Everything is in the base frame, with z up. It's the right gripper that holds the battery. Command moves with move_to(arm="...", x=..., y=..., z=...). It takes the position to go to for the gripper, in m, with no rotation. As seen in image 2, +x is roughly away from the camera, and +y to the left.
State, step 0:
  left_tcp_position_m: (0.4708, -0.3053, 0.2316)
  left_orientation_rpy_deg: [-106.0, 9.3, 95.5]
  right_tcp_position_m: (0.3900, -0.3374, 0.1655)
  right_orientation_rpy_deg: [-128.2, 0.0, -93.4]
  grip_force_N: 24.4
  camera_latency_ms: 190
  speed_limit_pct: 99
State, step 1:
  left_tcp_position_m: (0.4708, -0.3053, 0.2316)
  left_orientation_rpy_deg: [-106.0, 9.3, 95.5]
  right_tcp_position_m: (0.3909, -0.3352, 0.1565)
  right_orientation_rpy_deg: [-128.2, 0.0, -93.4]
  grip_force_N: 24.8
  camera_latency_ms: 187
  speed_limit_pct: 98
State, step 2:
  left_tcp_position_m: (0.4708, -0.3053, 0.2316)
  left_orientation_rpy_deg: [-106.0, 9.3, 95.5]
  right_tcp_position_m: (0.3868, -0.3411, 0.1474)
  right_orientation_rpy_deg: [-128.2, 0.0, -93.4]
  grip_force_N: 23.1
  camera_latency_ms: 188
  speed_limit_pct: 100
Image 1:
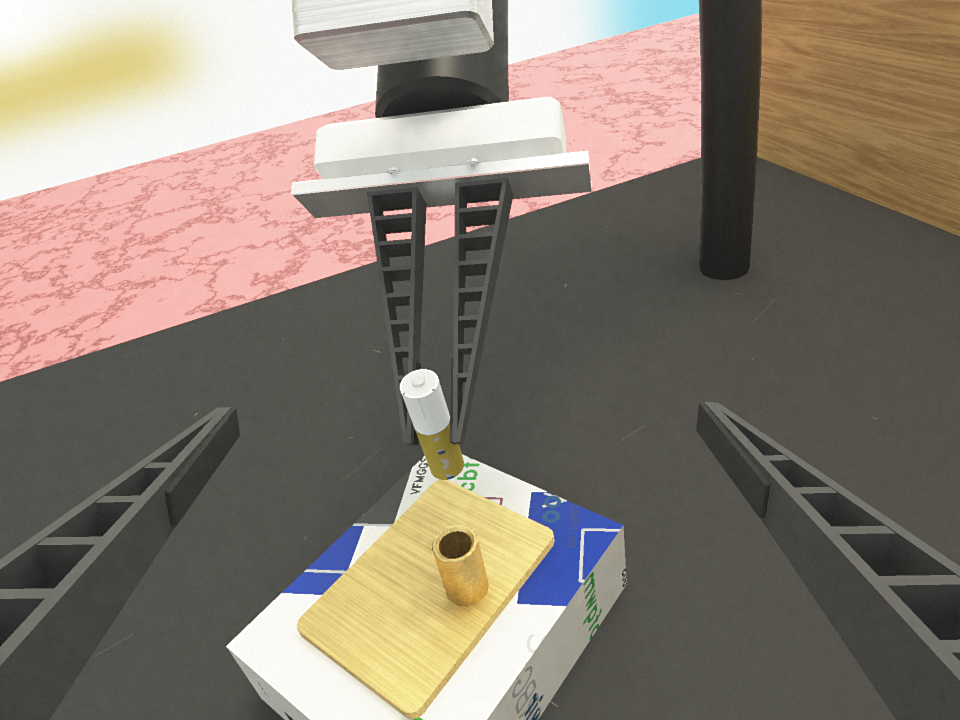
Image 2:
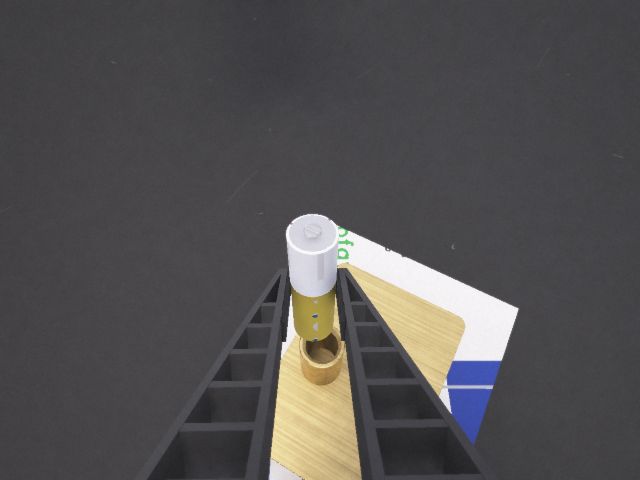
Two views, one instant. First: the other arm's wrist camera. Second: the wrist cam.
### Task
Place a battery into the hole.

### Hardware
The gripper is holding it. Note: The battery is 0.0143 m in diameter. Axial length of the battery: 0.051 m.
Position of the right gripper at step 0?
(0.3900, -0.3374, 0.1655)
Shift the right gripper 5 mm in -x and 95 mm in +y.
move_to(arm="right", x=0.3818, y=-0.2461, z=0.1474)
